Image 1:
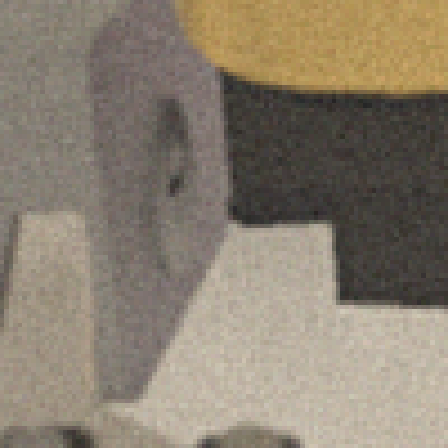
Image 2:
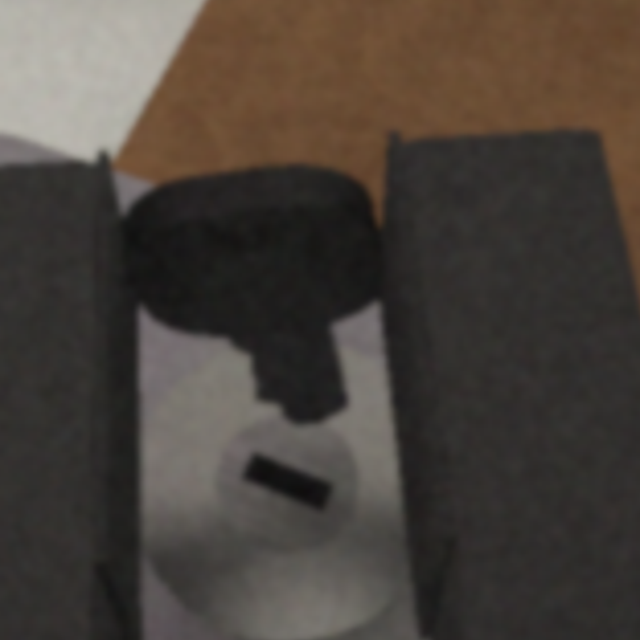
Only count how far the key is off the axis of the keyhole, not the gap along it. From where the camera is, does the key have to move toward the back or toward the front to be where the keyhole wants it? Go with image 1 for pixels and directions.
front
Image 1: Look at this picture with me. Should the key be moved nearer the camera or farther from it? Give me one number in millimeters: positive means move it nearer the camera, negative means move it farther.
+0.9 mm
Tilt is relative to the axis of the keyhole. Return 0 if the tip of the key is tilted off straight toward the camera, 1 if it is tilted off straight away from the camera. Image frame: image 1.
0
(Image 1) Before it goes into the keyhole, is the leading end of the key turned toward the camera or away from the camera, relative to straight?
toward
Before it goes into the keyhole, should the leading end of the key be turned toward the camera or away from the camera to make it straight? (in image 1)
away
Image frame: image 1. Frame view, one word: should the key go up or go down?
up
